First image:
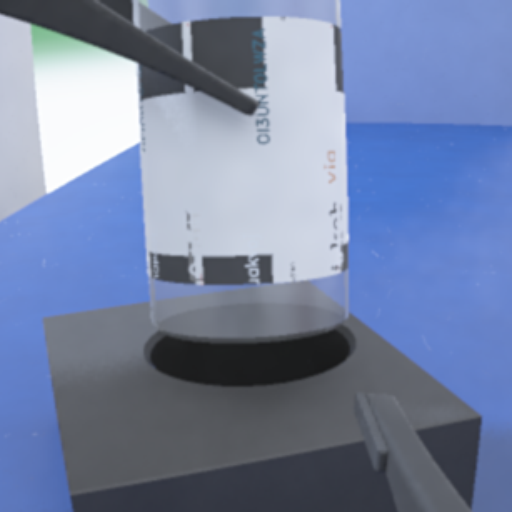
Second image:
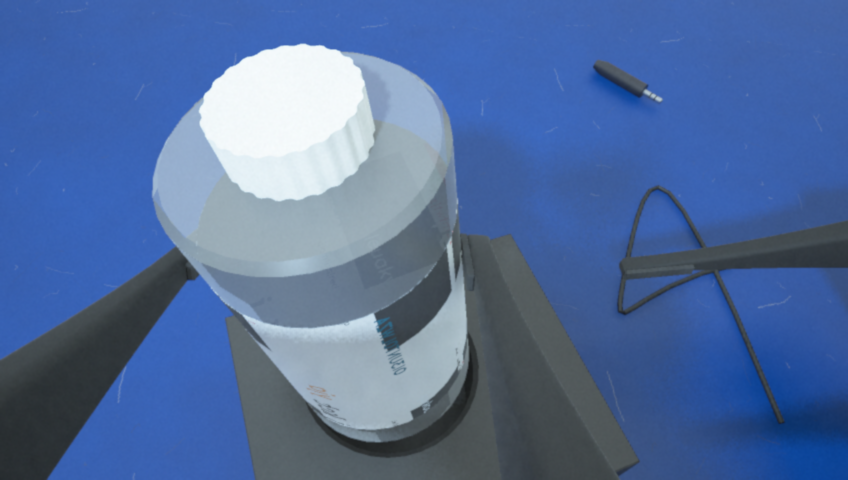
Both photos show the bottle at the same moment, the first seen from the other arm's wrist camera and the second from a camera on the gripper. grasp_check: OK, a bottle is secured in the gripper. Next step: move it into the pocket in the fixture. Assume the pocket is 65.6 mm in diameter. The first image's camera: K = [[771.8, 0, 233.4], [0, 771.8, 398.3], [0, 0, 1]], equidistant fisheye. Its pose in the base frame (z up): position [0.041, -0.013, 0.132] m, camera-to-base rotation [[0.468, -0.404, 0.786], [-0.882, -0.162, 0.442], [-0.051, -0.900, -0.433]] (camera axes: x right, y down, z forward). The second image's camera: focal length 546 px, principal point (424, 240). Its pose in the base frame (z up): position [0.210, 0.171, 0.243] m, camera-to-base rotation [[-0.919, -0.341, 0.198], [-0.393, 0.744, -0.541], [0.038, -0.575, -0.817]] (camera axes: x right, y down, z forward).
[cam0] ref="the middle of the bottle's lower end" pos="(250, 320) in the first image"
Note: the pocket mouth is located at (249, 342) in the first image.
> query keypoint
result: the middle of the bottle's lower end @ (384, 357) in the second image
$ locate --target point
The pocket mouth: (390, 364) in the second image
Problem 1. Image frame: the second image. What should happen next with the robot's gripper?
Swing the bottle's upper end 8° right, pivoting on its lower end. Shift the bottle 2.0 mm right and 0.6 mm to the near side. Then push it straight in.
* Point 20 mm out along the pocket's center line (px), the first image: (246, 283)
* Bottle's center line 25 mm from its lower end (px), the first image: (247, 244)
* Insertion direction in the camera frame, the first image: [0.05, 0.90, 0.43]
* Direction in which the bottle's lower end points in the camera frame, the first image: [0.04, 0.95, 0.31]
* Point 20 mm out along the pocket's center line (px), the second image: (389, 343)
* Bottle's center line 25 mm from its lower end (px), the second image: (373, 328)
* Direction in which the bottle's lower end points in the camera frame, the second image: [0.10, 0.57, 0.82]
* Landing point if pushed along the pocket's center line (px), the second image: (385, 363)
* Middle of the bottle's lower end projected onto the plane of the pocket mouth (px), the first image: (251, 339)
